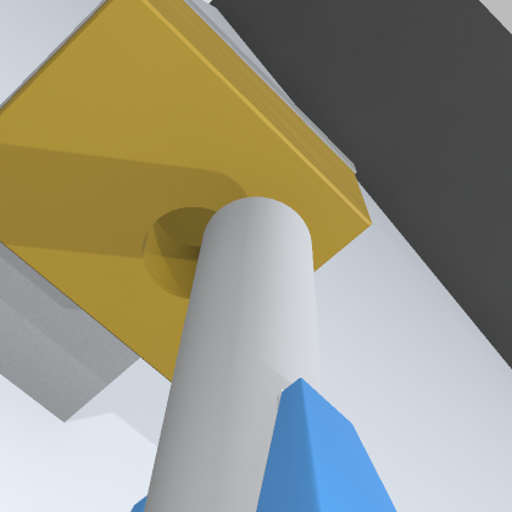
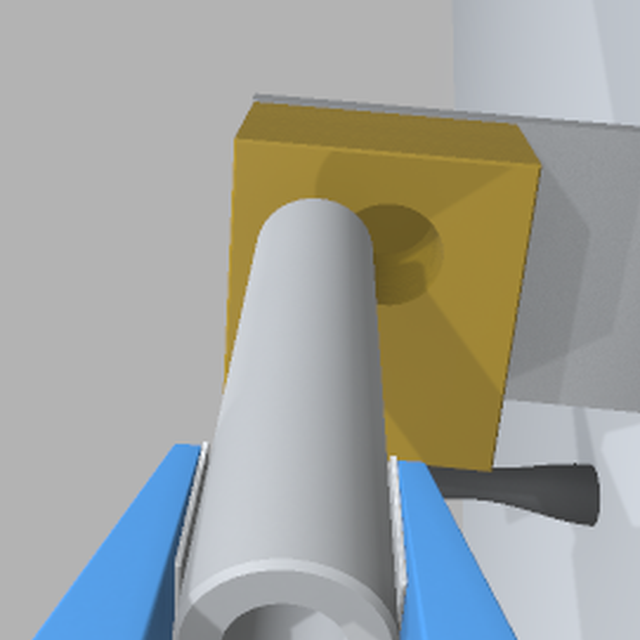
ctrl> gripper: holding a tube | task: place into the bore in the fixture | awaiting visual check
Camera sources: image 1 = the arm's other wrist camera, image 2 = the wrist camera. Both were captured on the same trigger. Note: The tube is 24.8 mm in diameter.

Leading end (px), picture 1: (256, 247)
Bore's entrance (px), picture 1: (193, 254)
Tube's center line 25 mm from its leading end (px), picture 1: (252, 306)
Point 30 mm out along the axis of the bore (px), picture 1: (186, 323)
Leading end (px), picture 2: (314, 251)
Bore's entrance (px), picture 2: (387, 255)
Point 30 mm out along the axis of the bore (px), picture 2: (390, 321)
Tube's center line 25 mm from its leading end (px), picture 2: (309, 314)
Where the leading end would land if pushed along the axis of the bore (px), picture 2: (317, 230)
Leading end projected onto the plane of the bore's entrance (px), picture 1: (255, 224)
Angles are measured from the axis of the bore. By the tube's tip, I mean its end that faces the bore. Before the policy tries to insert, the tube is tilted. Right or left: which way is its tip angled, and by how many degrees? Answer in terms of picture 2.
Left, 2 degrees
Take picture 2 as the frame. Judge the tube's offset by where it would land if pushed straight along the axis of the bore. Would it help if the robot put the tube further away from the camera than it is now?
Yes
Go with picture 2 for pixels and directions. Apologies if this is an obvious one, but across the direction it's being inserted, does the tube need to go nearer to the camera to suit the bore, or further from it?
further
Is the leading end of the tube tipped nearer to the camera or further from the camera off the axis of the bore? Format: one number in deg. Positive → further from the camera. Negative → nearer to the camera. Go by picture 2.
-3
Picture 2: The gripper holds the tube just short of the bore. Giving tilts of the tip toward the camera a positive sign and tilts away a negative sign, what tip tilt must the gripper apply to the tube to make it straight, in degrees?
-3°
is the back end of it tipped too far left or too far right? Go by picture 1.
left
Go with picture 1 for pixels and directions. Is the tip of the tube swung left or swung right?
It's swung right.
